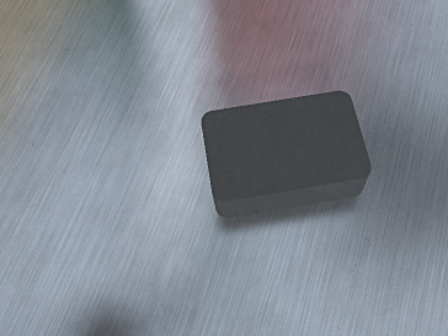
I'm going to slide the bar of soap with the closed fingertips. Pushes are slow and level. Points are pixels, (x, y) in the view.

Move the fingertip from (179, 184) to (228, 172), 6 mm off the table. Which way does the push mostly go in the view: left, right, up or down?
right

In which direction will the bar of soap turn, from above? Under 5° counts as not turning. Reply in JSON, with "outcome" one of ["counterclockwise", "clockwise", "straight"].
{"outcome": "straight"}
